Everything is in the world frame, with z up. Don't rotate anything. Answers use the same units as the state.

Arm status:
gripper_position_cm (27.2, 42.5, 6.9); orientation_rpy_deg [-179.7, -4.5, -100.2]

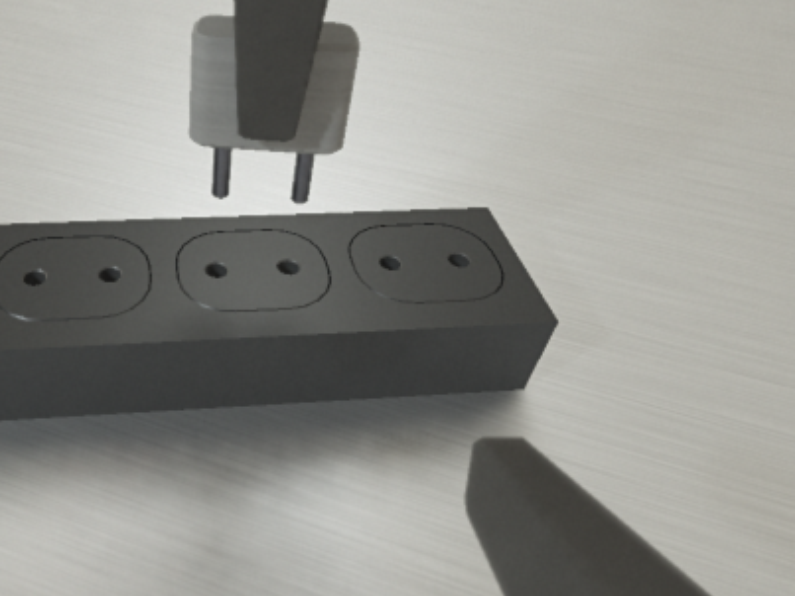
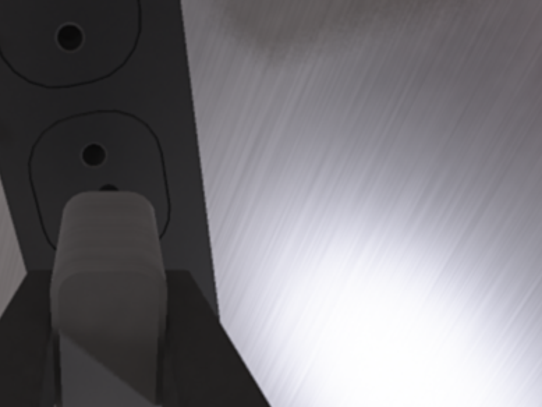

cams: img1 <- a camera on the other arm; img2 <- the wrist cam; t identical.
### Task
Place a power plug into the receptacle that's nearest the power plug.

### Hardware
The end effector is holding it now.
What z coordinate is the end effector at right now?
6.9 cm
